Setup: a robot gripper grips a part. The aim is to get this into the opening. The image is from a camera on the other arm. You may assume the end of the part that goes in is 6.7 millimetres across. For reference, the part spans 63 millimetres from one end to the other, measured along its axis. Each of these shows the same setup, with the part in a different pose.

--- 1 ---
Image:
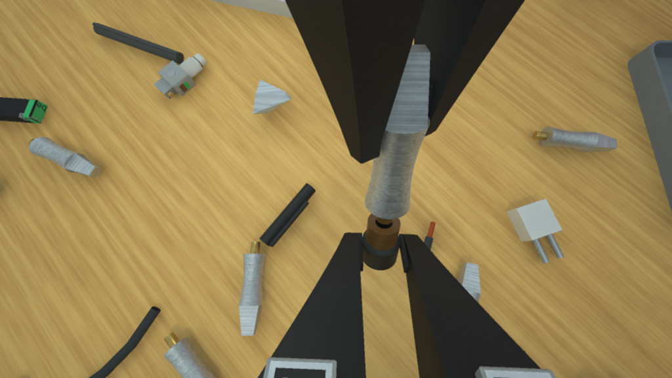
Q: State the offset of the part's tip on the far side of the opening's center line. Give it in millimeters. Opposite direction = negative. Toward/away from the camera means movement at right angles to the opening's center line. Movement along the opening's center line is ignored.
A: 0.0
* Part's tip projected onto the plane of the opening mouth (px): (384, 222)
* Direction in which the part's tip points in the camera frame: [0.01, 0.74, 0.67]

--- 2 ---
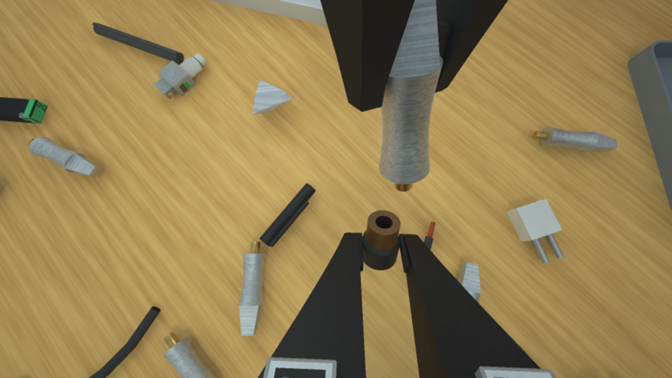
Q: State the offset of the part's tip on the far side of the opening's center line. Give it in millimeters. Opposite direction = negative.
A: 2.1
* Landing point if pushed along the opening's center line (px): (396, 220)
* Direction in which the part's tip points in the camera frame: [0.14, 0.70, 0.70]

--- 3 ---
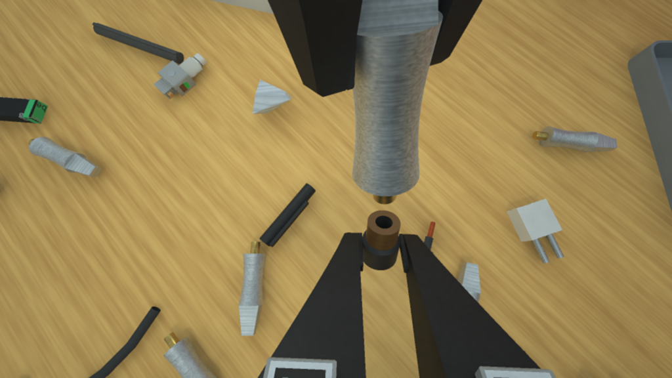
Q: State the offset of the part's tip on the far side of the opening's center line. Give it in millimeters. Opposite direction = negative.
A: -20.0
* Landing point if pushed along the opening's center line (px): (374, 262)
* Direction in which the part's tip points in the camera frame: [0.10, 0.70, 0.71]

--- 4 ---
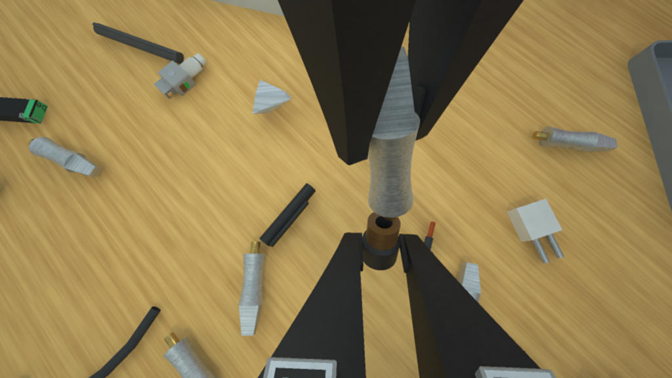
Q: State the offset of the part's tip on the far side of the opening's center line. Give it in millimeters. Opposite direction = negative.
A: 2.4
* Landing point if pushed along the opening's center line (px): (389, 218)
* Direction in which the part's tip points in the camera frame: [0.14, 0.68, 0.72]

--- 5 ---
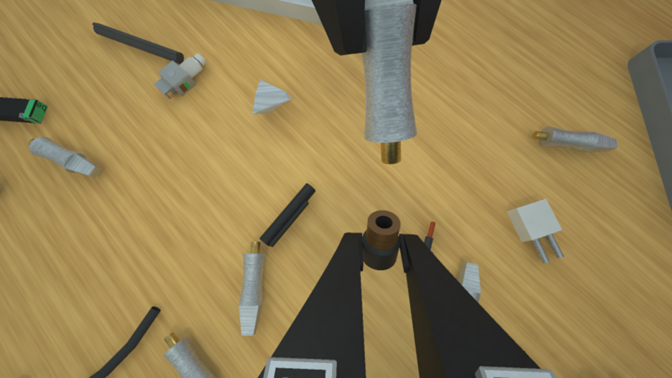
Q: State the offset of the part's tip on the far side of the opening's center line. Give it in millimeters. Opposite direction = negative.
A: 1.3
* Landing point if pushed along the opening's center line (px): (382, 219)
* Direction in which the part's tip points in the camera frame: [0.13, 0.90, 0.42]

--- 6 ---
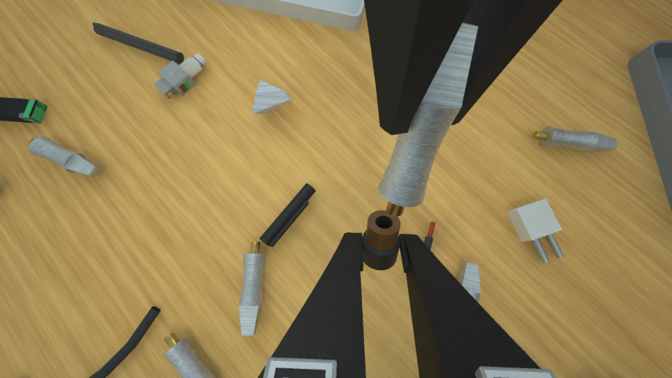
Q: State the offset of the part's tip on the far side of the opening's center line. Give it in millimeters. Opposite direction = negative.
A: -0.2
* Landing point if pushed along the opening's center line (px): (391, 223)
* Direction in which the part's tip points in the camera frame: [-0.14, 0.80, 0.58]

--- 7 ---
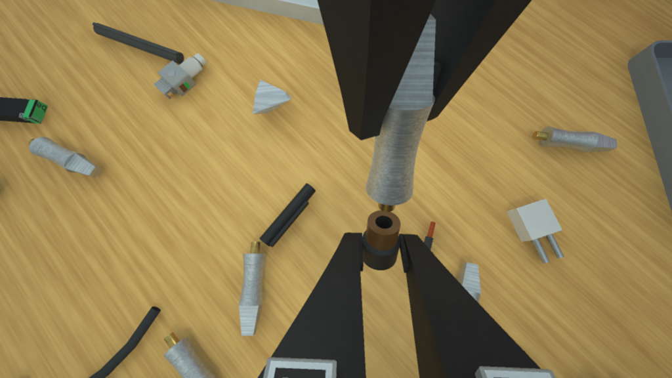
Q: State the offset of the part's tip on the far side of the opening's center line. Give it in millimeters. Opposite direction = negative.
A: 0.1
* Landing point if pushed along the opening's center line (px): (384, 221)
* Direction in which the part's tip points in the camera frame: [0.01, 0.74, 0.67]

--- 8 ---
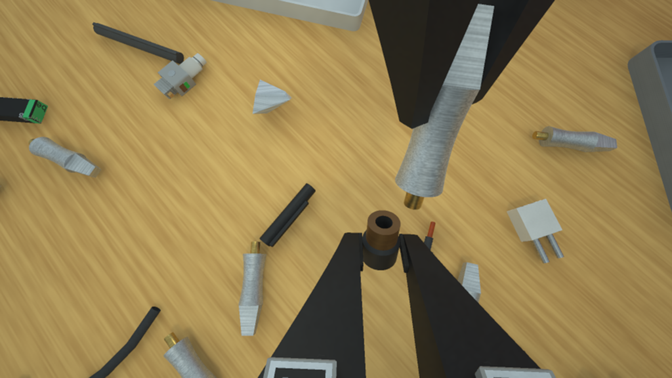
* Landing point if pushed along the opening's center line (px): (407, 224)
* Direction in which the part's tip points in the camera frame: [-0.11, 0.85, 0.52]
